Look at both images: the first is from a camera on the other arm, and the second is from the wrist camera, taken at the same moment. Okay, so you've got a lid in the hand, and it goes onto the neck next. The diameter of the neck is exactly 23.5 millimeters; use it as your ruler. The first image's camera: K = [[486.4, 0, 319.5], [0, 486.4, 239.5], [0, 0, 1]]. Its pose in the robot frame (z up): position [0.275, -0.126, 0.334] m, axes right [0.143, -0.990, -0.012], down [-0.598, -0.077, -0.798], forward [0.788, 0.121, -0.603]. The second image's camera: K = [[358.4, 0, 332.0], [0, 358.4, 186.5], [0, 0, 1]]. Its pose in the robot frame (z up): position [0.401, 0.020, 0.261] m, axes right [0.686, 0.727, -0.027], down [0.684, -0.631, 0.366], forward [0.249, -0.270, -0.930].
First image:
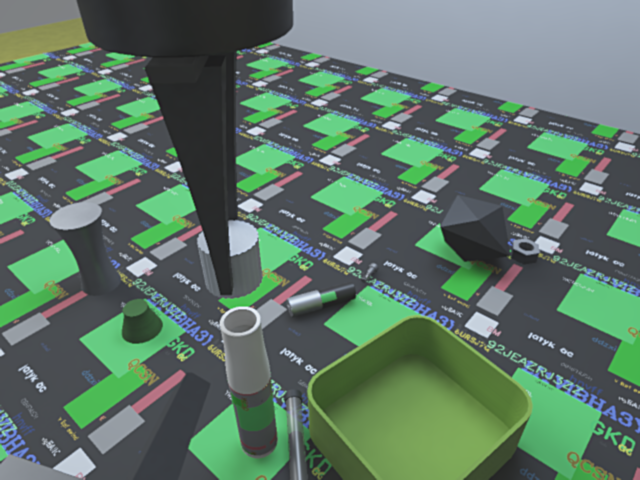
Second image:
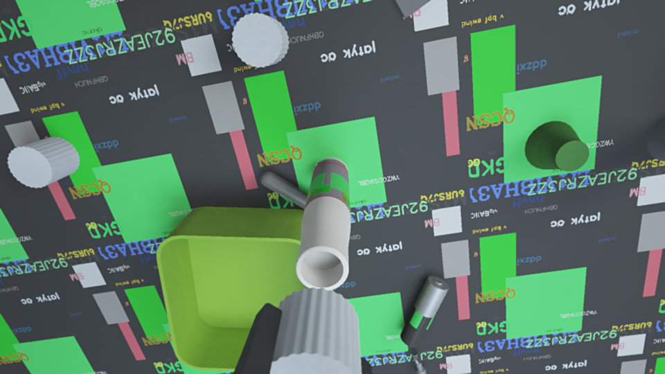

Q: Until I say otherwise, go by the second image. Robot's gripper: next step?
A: It's lined up and straight, so slide it straight on.
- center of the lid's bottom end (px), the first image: (234, 279)
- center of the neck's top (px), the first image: (240, 320)
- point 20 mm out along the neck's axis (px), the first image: (236, 295)
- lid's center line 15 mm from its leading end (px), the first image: (231, 257)
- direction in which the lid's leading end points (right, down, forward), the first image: [0.01, 0.80, 0.60]
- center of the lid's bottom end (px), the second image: (315, 322)
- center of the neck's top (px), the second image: (321, 269)
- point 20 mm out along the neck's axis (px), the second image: (319, 299)
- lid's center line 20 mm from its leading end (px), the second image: (311, 369)
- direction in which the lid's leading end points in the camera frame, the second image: [0.03, -0.37, 0.93]
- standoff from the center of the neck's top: 32.2 mm
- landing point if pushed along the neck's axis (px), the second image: (321, 270)
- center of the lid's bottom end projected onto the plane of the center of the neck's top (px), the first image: (241, 320)
